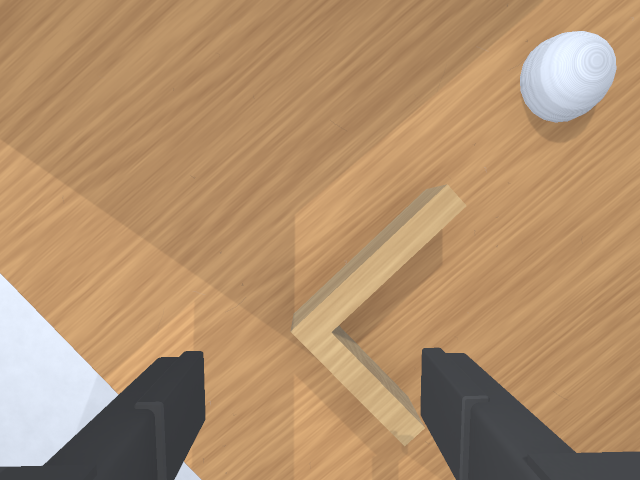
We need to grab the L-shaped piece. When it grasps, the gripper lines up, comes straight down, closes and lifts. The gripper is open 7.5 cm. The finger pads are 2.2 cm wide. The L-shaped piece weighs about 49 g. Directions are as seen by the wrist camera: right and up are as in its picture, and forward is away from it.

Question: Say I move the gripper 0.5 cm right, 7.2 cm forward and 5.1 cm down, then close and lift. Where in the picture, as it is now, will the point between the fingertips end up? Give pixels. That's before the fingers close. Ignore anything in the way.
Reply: [324, 415]

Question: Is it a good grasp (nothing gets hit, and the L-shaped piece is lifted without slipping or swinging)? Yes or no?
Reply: No

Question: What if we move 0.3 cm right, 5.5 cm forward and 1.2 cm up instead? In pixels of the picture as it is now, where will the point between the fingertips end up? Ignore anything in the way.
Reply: [321, 312]

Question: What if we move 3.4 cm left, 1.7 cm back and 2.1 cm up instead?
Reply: [196, 338]
